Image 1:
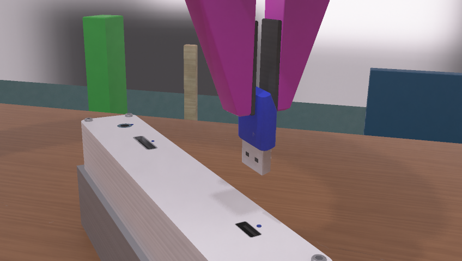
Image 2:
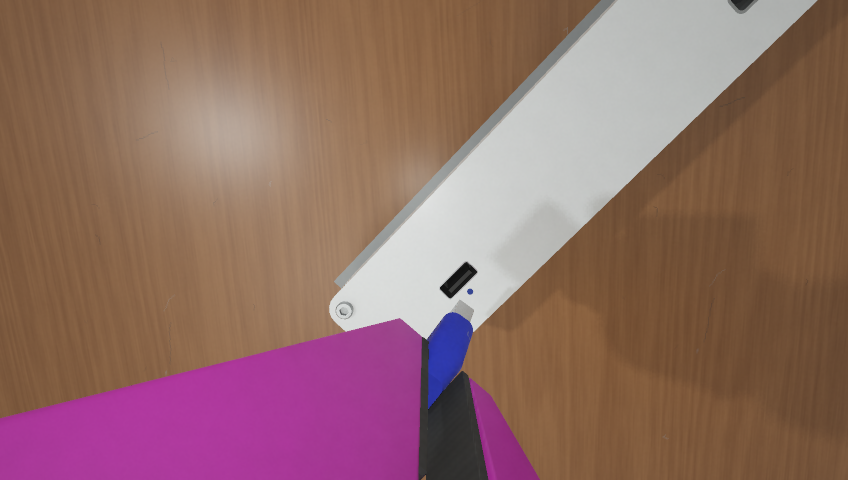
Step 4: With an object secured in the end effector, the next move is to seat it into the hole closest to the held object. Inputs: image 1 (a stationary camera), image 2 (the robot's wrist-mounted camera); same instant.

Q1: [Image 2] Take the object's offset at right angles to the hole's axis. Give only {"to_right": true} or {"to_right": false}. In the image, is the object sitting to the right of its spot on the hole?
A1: {"to_right": false}
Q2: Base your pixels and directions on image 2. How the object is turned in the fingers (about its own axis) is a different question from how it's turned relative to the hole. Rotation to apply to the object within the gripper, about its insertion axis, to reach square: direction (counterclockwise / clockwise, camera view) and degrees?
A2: clockwise, 9°
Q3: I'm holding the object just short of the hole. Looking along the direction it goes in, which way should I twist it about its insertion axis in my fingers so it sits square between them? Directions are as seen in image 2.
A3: Clockwise
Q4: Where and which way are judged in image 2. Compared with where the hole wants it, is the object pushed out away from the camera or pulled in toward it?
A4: Pushed out
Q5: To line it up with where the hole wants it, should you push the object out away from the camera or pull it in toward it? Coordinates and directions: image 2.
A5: Pull in
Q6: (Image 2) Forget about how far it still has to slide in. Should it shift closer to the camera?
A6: Yes
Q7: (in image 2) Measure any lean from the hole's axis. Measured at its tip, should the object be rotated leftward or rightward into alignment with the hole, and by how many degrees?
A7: Leftward, 14°
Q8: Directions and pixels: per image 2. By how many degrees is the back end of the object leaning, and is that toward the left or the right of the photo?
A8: 14°, toward the left.
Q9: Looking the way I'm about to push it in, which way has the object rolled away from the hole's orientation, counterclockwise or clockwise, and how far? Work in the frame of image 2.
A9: Counterclockwise, 10°.
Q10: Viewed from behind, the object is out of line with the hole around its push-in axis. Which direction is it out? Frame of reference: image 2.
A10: Counterclockwise
